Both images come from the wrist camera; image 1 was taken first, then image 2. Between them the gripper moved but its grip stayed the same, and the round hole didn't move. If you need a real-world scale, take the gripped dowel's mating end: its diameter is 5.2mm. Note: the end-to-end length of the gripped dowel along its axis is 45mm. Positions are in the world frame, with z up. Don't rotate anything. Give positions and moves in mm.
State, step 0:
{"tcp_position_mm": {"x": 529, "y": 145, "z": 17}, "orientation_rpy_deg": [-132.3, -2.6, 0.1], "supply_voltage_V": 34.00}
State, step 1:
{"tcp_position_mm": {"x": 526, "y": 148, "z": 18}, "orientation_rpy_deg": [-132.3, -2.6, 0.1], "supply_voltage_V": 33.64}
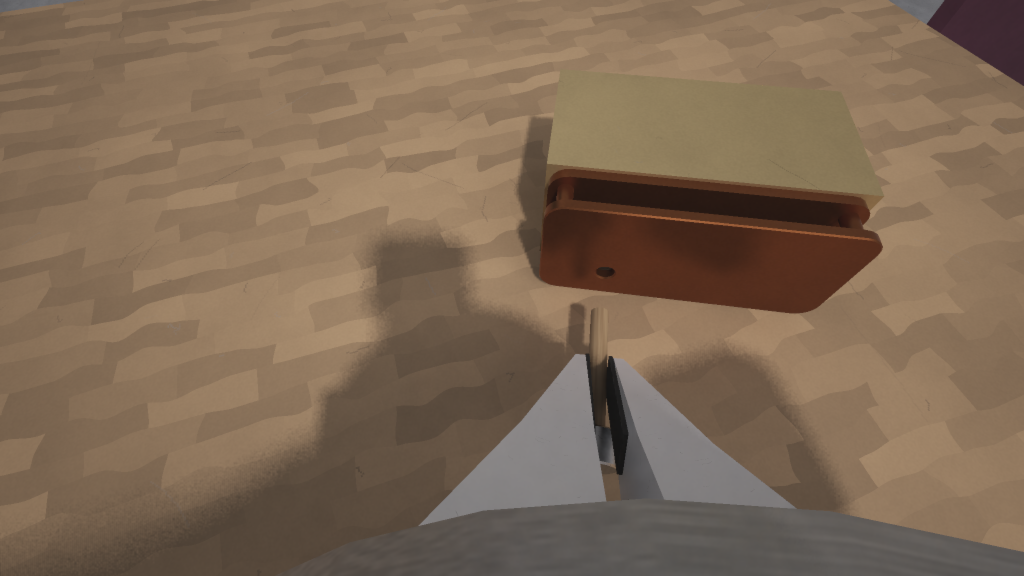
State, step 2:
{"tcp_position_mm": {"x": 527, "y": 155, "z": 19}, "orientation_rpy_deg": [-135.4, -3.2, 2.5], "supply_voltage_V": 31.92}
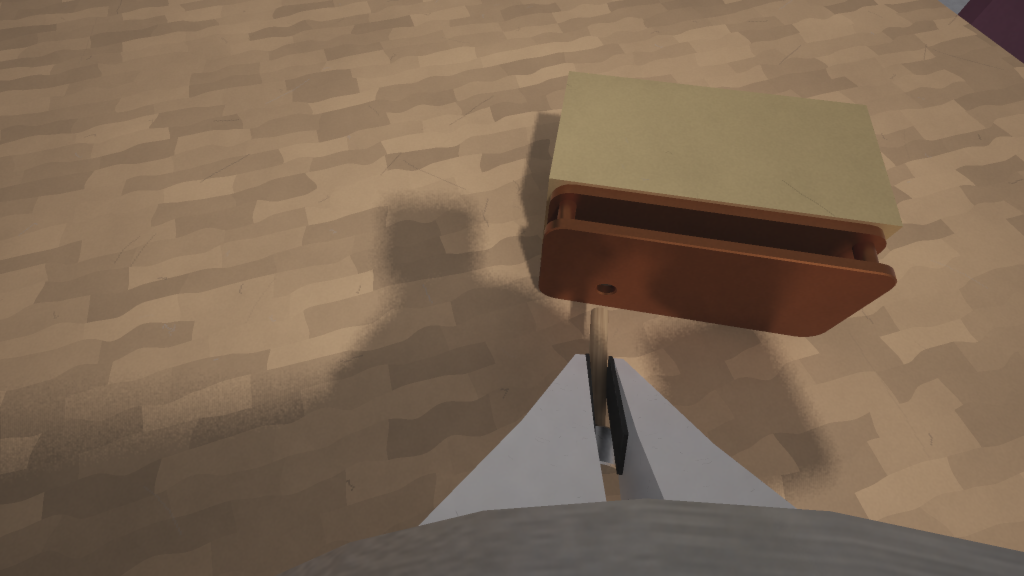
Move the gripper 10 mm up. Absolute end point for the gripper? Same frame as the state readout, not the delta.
{"x": 527, "y": 155, "z": 29}
